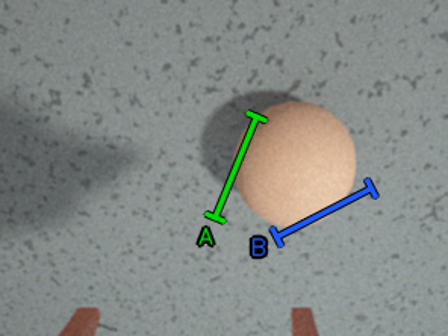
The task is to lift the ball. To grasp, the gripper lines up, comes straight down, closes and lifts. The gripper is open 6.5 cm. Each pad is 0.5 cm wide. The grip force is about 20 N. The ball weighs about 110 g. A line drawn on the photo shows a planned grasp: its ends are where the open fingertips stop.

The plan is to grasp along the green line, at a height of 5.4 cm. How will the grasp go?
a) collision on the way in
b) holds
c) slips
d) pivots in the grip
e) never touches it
e
